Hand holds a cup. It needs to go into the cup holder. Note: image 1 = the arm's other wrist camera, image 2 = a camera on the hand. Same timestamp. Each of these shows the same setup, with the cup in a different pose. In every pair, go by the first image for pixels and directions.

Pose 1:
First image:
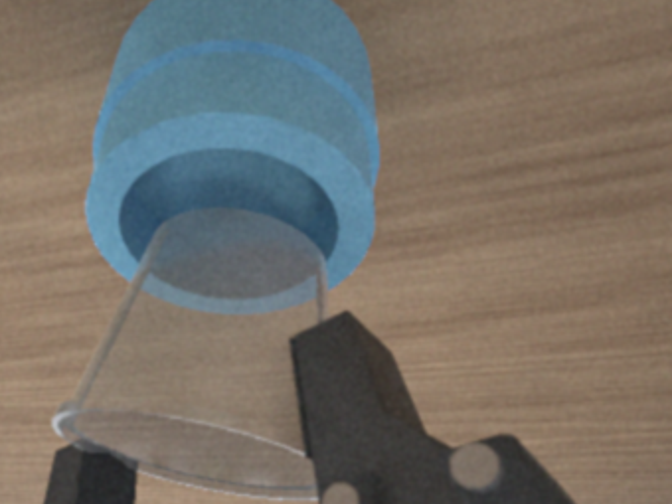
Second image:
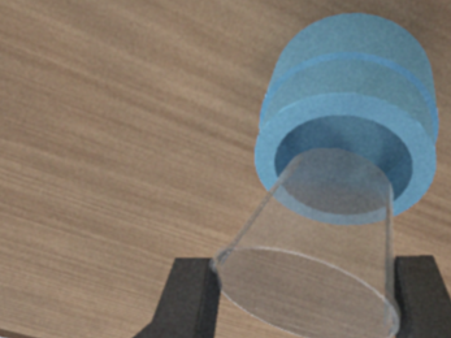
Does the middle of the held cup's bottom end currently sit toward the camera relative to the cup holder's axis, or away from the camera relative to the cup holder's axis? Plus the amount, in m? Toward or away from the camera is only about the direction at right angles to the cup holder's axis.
away, 0.004 m

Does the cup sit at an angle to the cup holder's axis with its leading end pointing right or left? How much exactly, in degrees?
right, 6°

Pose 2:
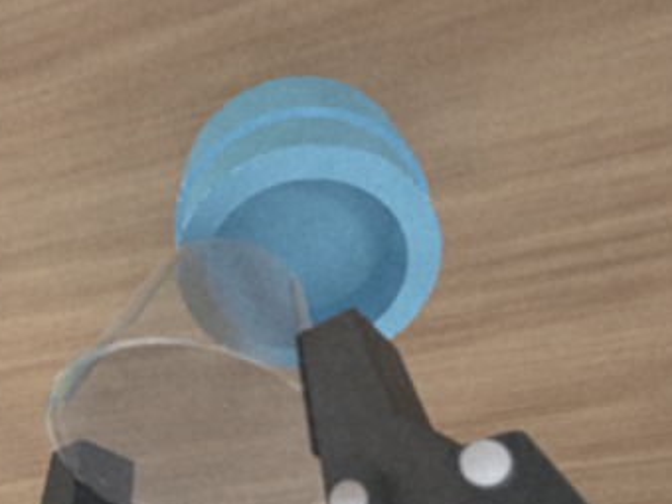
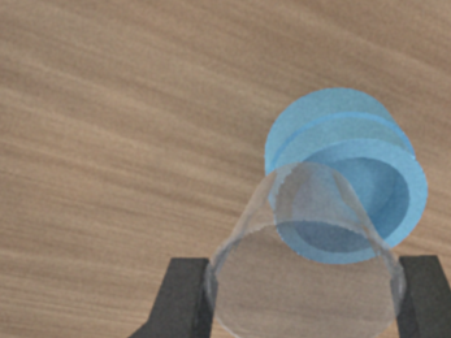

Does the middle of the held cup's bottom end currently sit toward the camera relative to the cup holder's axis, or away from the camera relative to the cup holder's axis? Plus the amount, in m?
away, 0.005 m

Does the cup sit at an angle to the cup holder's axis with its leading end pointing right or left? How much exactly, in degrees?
right, 7°

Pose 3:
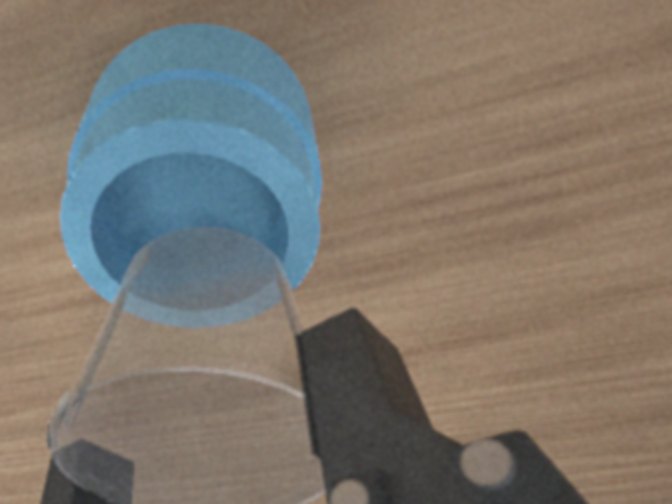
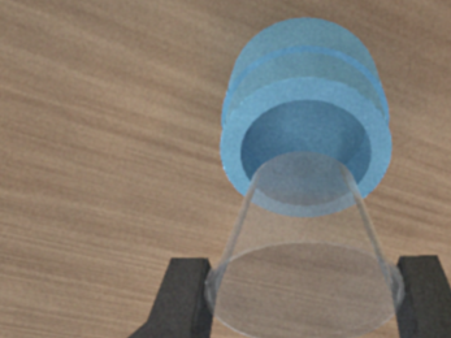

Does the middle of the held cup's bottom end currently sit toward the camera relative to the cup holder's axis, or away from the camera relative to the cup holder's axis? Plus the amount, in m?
away, 0.006 m

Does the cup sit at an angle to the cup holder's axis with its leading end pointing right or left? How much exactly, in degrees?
0°

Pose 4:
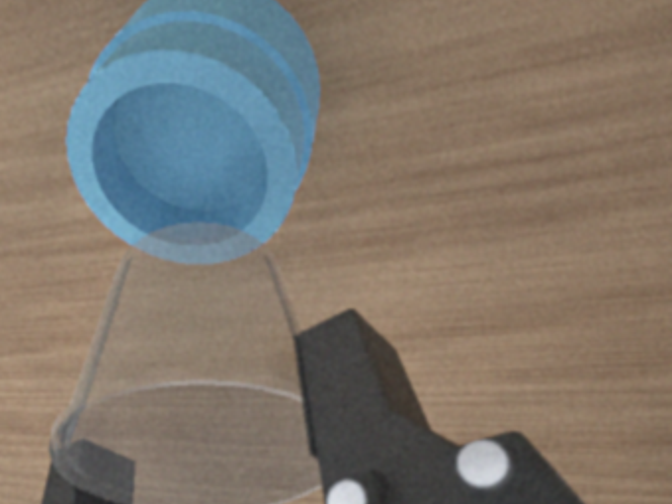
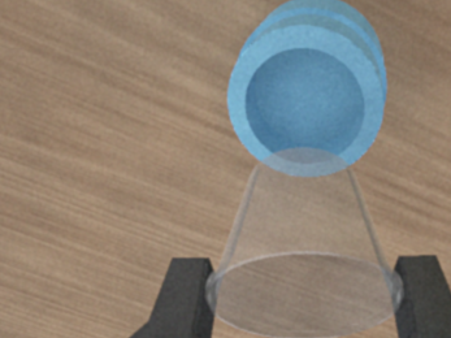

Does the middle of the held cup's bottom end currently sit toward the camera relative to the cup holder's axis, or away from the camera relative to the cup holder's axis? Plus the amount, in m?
away, 0.005 m

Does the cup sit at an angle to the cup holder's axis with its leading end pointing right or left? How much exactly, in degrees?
left, 14°

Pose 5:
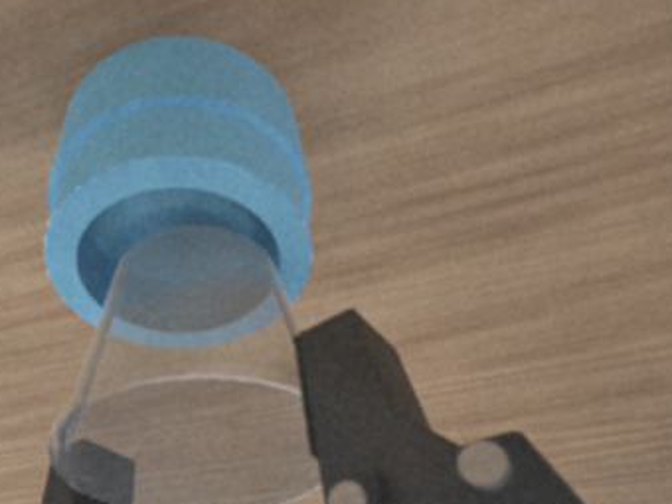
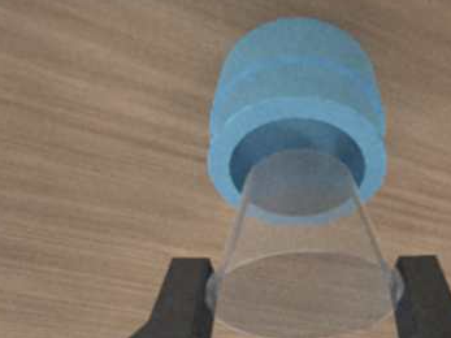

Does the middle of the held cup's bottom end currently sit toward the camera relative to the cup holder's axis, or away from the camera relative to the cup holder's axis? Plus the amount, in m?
away, 0.003 m

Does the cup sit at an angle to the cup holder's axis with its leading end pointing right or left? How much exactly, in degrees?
left, 1°

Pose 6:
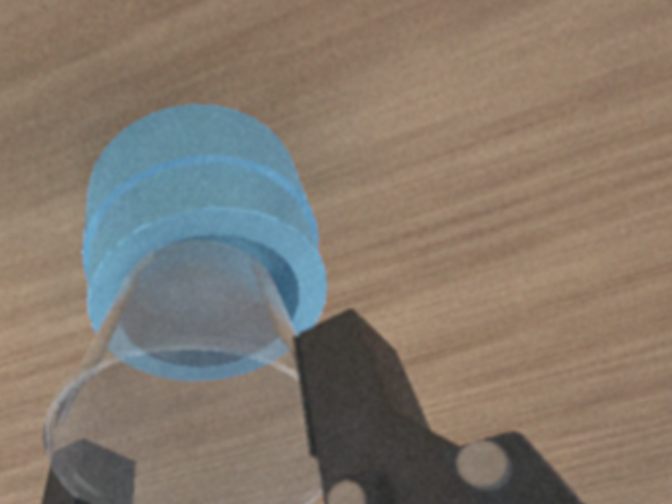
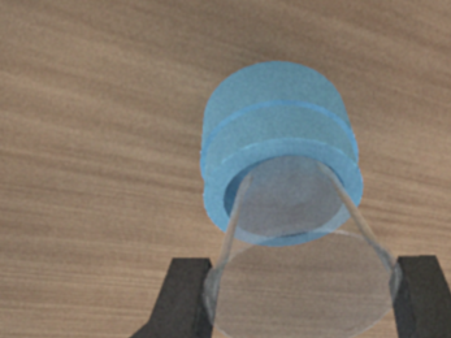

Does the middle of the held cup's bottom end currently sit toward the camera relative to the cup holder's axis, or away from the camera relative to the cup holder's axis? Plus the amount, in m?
toward, 0.006 m

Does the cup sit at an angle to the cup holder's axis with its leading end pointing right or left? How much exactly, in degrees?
right, 6°
